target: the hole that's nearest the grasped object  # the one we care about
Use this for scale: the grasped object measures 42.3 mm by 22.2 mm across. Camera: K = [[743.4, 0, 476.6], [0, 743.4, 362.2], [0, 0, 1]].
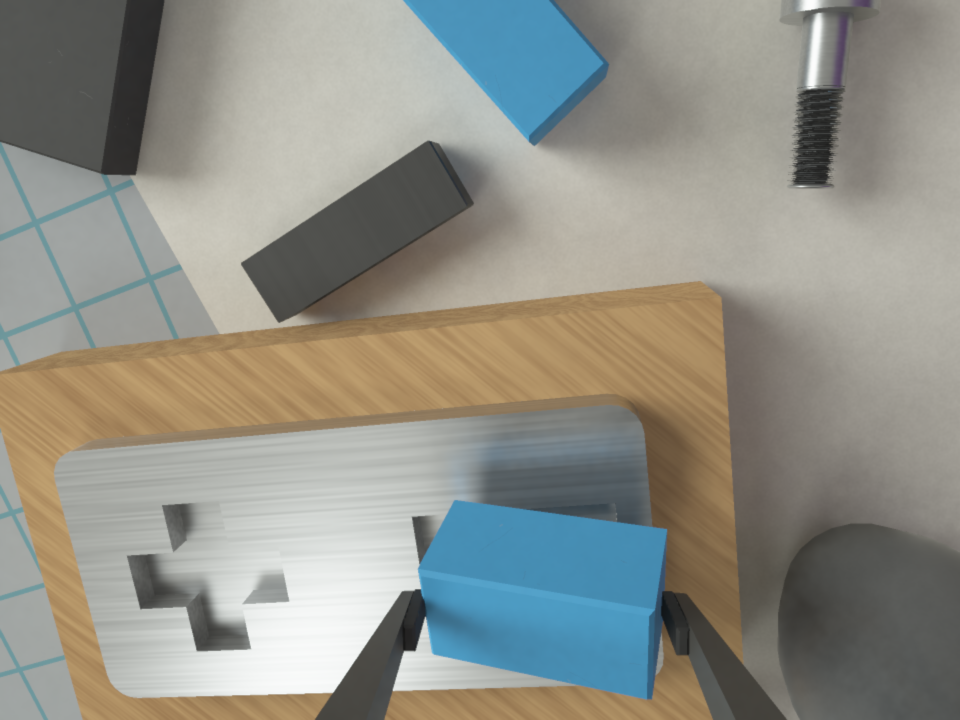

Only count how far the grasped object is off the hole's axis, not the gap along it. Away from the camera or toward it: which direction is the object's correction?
Away from the camera.

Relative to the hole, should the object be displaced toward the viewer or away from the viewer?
Away from the viewer

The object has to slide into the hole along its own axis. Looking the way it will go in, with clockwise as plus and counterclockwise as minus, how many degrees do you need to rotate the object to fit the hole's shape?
-5.8°

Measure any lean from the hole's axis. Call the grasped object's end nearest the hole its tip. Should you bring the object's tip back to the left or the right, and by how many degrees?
The left, 9.4°

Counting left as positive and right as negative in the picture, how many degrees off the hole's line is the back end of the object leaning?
9.4°

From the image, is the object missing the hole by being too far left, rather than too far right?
No

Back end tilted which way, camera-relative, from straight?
Away from the camera.

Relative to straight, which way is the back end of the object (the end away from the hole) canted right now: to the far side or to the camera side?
Far side
